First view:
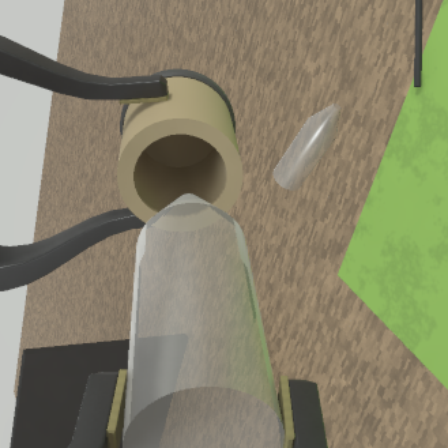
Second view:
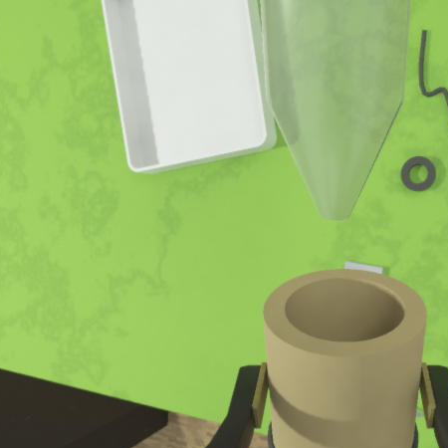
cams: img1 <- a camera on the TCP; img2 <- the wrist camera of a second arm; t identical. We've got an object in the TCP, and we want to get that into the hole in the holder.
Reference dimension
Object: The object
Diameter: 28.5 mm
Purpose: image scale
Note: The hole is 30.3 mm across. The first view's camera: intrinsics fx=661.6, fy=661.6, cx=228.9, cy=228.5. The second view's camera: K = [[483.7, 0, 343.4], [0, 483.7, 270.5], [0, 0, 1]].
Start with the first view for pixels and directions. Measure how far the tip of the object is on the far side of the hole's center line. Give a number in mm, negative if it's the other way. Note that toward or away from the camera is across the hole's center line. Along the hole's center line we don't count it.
-2.7
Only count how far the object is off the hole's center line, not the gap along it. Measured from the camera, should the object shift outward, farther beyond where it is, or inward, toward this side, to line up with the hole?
Outward
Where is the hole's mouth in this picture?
(180, 177)
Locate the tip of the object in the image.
(188, 204)
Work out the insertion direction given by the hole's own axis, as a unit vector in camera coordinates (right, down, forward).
[-0.08, -0.50, 0.86]
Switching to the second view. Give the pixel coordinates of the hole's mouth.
(345, 306)
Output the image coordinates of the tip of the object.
(335, 214)
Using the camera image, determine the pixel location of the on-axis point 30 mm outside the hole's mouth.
(346, 191)
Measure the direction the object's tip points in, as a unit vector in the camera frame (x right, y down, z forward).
[-0.01, 0.88, 0.47]
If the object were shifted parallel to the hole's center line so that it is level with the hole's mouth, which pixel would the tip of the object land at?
(334, 301)
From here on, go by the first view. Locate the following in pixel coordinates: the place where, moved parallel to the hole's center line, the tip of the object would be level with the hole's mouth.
(186, 169)
